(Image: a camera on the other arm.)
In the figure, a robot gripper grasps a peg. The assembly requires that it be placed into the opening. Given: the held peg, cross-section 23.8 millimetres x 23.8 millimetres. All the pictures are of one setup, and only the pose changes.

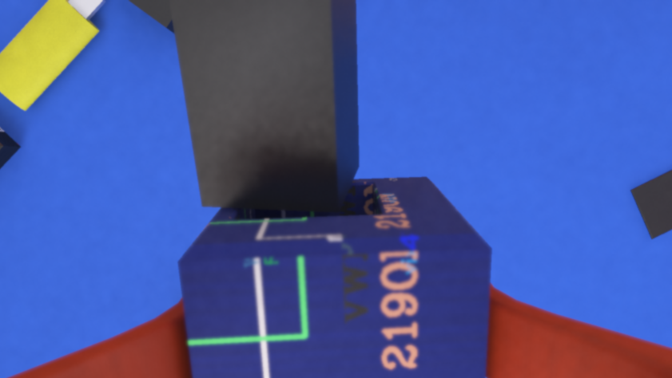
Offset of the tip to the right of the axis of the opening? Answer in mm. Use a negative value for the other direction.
-4.1
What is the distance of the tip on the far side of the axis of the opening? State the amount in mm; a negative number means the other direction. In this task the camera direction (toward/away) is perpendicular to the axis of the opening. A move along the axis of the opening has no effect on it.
3.0
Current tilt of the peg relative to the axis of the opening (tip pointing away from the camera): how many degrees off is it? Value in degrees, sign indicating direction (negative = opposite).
9

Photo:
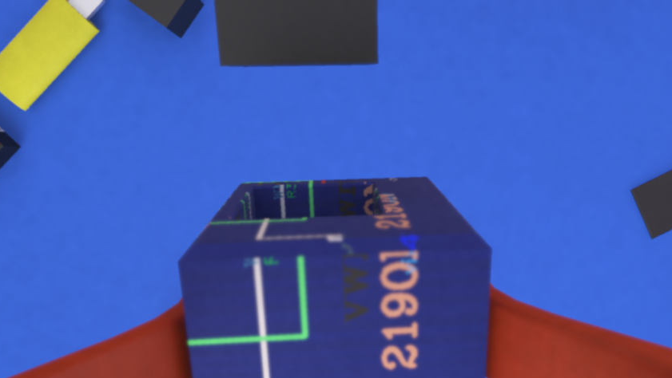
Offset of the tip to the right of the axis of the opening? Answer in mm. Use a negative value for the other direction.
0.0
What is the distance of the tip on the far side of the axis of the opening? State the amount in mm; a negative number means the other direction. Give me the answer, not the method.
0.0
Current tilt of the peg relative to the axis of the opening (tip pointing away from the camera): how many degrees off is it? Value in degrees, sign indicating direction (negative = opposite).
0

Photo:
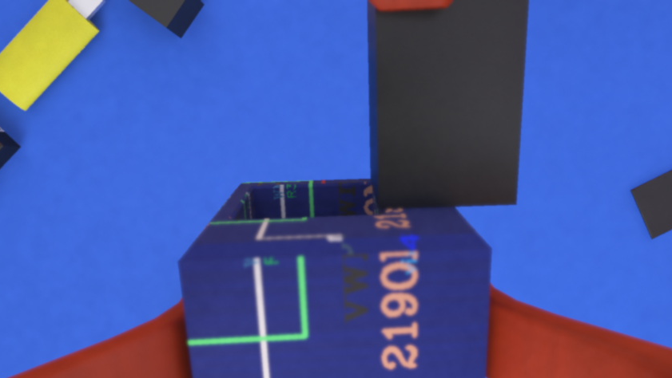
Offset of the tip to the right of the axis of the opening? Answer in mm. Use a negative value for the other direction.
23.6
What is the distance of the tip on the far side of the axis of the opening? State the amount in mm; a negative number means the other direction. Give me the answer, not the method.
3.2
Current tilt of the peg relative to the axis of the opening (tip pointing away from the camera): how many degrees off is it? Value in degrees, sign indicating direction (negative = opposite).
0

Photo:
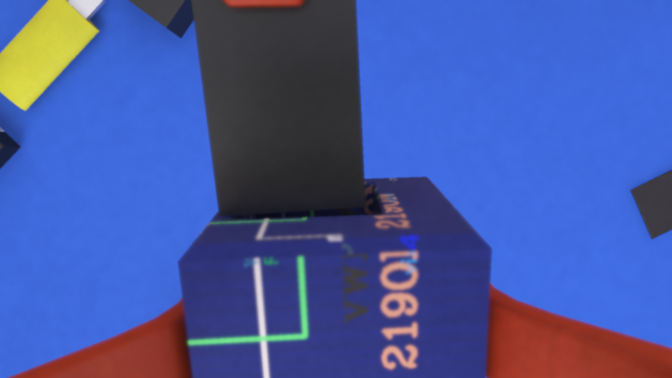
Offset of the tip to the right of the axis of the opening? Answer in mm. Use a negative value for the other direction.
-2.6

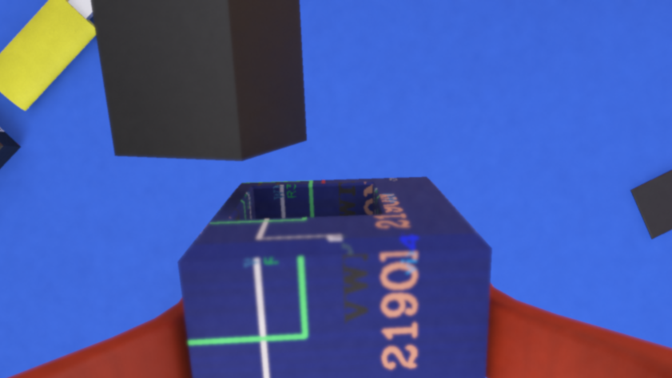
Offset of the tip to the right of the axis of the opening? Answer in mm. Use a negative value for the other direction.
-15.8
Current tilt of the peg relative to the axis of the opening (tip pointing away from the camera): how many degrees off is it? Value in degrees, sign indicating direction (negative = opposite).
0

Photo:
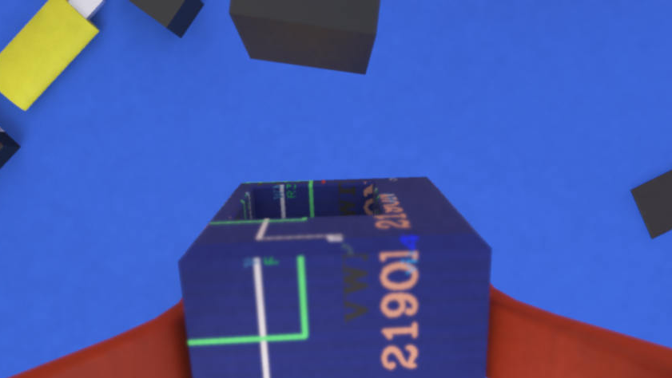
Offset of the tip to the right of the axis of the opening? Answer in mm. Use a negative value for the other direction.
0.6
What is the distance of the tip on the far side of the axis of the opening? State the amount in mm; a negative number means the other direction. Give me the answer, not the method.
6.6
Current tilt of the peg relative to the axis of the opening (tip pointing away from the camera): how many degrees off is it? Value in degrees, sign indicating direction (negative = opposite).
-16

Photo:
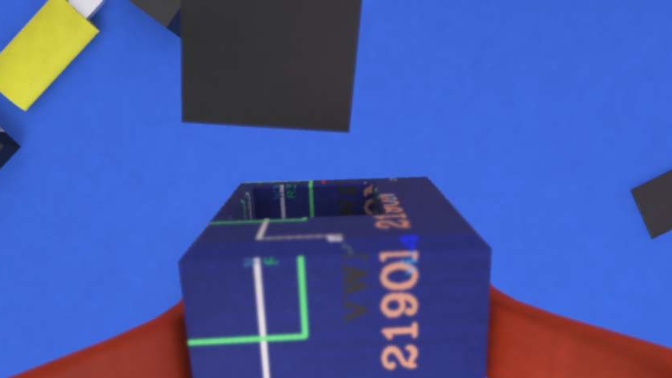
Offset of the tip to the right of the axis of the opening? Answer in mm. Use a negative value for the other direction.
-7.5
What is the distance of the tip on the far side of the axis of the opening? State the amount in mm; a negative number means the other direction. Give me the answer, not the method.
-6.0
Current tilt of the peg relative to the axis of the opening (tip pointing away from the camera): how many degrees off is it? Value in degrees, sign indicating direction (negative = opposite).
4

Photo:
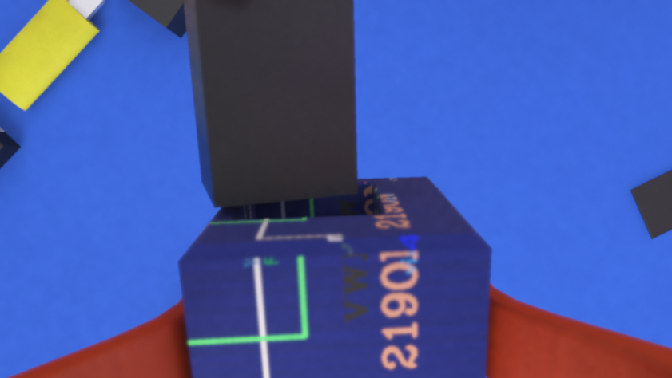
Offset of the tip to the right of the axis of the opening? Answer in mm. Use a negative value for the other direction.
-6.5
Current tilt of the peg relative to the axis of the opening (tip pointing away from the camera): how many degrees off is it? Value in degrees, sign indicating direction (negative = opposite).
-1
